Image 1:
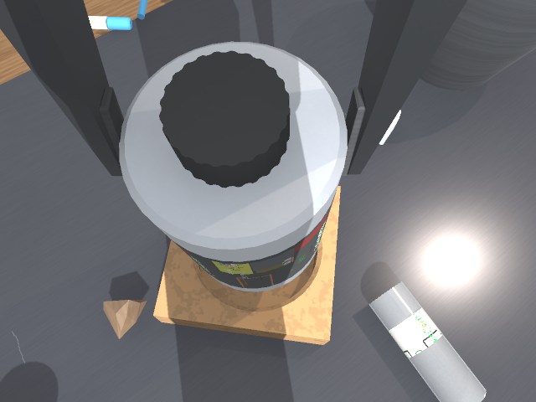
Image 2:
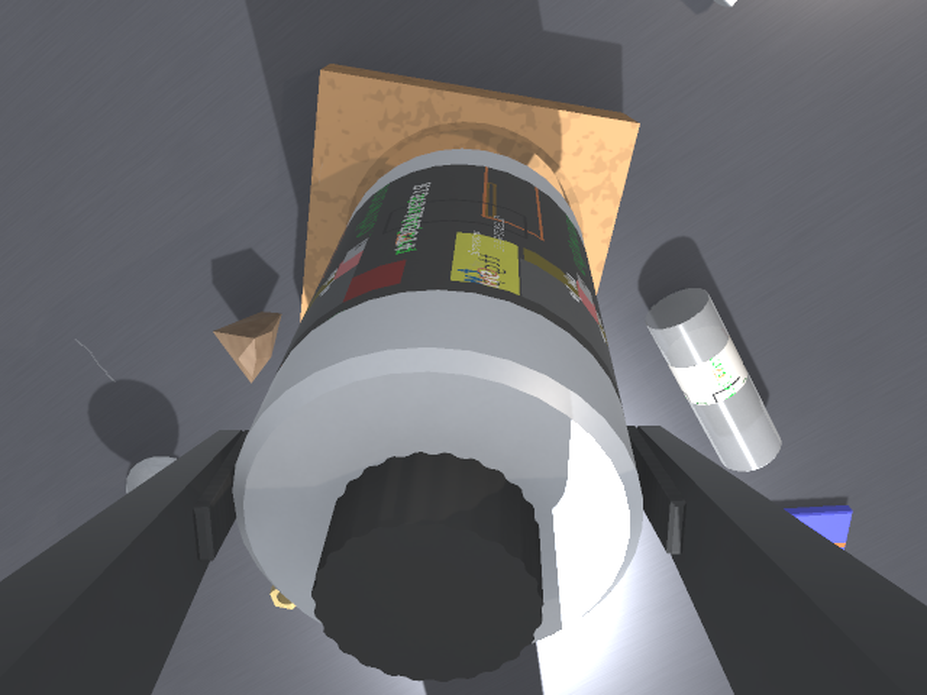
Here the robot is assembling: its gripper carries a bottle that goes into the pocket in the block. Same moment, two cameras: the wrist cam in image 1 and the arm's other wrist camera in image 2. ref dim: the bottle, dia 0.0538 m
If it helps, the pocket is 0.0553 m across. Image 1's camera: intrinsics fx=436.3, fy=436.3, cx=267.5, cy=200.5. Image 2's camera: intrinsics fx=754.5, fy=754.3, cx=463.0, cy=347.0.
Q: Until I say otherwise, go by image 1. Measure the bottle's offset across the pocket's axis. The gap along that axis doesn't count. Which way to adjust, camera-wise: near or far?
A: Near.

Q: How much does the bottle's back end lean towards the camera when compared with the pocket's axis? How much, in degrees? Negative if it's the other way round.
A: 6

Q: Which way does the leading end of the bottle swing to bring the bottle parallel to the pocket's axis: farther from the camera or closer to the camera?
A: closer

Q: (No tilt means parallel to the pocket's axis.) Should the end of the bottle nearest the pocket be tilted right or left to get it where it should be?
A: left

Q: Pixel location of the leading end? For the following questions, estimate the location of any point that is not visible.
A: (255, 226)

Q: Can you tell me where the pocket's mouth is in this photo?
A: (257, 245)

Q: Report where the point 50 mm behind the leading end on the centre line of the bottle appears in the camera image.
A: (244, 183)

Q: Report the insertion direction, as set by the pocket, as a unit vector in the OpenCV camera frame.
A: [-0.03, 0.41, 0.91]

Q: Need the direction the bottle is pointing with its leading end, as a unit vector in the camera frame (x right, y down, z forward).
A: [0.04, 0.31, 0.95]

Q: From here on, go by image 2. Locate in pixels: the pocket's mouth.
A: (465, 244)

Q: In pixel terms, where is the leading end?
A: (464, 265)

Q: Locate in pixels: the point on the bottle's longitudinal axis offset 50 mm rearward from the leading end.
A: (450, 390)

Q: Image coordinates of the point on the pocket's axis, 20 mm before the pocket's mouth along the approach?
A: (467, 271)

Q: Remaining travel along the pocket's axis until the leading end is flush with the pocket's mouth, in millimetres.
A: 20.3 mm

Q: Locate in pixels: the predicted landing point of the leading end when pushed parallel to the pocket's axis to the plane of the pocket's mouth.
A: (461, 239)

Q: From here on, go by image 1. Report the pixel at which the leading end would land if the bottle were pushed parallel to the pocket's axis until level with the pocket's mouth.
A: (255, 242)
